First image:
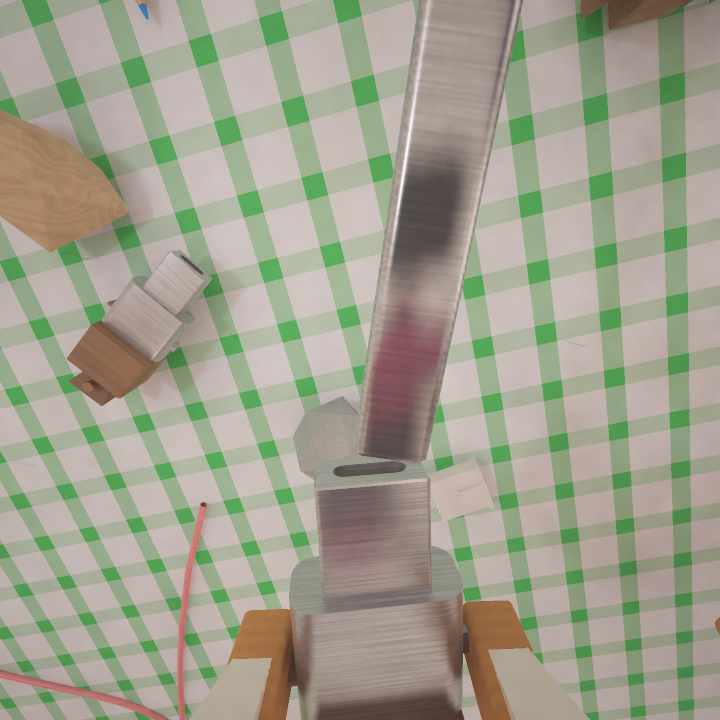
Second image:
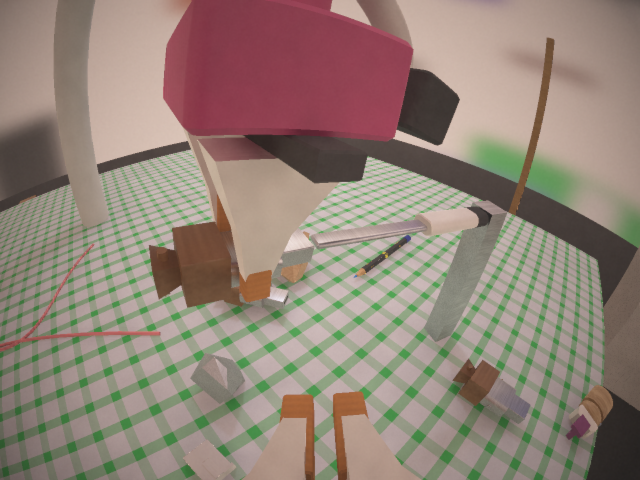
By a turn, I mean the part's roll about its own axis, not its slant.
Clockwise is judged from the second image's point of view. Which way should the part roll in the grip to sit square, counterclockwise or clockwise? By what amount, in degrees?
5° counterclockwise

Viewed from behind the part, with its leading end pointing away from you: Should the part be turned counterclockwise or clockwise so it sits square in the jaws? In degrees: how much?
5° counterclockwise

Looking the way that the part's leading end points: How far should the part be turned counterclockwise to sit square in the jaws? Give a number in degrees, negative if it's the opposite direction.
5
